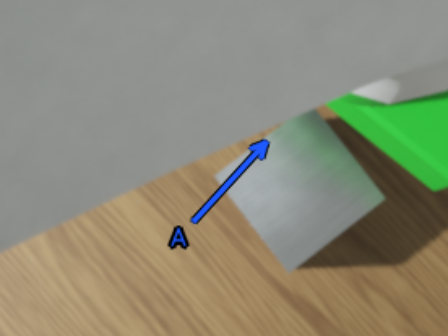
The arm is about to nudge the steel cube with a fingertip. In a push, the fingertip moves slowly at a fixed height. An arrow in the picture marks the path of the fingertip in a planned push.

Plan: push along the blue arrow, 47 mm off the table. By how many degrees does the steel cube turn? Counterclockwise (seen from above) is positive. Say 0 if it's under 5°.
-38
